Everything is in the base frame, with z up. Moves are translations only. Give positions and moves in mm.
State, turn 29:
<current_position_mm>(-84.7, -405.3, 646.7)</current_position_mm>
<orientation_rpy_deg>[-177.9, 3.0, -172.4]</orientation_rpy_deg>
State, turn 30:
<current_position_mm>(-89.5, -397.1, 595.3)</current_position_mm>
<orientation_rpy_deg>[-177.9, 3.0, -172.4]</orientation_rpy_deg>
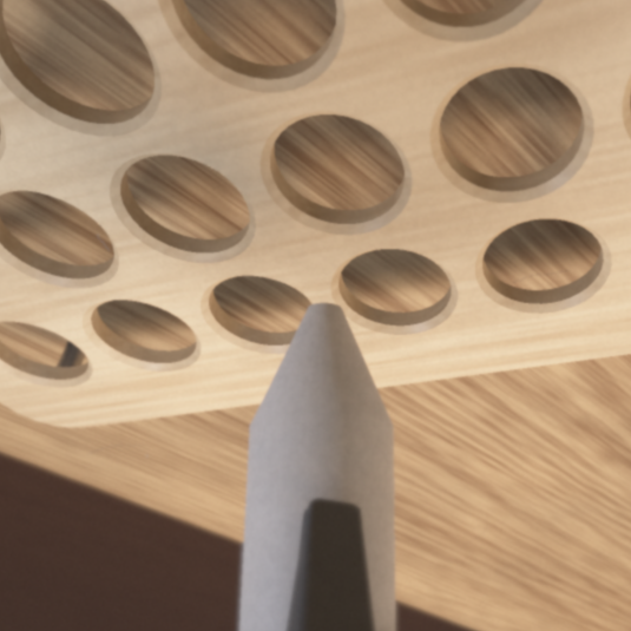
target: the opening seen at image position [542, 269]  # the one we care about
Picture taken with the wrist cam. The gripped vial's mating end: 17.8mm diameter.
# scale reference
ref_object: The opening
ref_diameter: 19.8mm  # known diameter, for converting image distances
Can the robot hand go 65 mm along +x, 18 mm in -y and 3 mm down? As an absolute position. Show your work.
Now at (-89.5, -397.1, 595.3)
Move by (65.0, -18.0, -3.0)
x: -89.5 + 65.0 = -24.5
y: -397.1 - 18.0 = -415.1
z: 595.3 - 3.0 = 592.3
So: (-24.5, -415.1, 592.3)

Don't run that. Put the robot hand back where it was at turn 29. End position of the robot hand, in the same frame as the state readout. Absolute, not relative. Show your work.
Now at (-89.5, -397.1, 595.3)
Move by (4.8, -8.2, 51.4)
x: -89.5 + 4.8 = -84.7
y: -397.1 - 8.2 = -405.3
z: 595.3 + 51.4 = 646.7
So: (-84.7, -405.3, 646.7)
